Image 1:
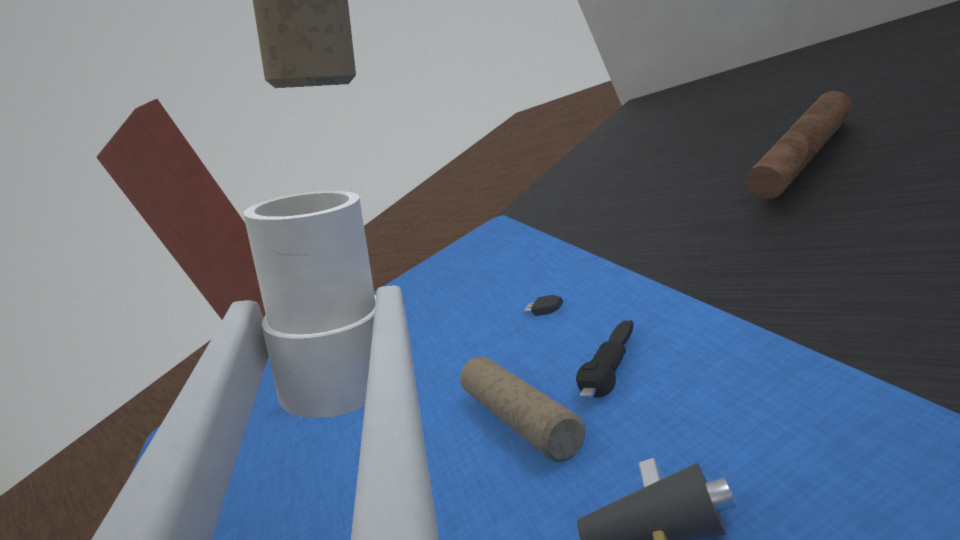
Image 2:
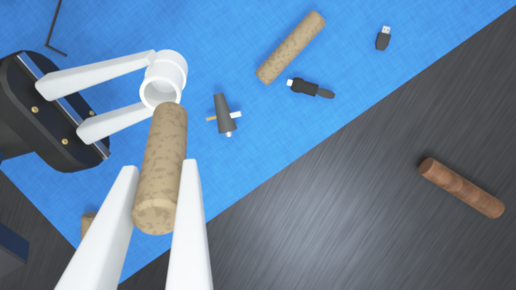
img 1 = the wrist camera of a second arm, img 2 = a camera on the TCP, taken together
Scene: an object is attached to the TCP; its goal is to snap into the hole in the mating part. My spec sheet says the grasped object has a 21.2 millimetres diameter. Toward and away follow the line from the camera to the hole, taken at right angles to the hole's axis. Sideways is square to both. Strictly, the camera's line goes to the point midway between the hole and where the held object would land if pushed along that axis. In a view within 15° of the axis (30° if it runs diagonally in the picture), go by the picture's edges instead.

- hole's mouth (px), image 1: [302, 204]
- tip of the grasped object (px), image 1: [312, 86]
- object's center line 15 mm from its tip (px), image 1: [303, 18]
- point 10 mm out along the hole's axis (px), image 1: [294, 162]
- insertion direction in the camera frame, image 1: [0.08, 0.94, 0.34]
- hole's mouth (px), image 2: [160, 94]
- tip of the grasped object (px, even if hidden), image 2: [170, 115]
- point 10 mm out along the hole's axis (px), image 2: [158, 101]
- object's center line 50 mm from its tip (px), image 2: [164, 164]
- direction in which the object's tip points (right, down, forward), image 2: [-0.15, -0.57, 0.81]
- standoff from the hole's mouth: 26.5 mm
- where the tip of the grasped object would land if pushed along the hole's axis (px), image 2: [175, 96]
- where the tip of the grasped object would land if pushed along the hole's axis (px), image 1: [330, 194]

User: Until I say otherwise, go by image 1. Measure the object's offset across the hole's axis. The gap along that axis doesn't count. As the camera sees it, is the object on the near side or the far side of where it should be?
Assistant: the far side

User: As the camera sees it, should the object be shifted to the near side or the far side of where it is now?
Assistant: the near side

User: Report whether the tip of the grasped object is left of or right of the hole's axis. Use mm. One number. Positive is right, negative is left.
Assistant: +7.1

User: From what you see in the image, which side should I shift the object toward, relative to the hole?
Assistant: The left

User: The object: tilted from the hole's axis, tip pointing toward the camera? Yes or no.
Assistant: yes

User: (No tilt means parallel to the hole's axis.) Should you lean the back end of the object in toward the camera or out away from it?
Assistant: toward

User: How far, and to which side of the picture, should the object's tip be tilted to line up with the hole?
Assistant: 2° to the right

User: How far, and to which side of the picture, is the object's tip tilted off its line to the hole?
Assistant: 2° to the left
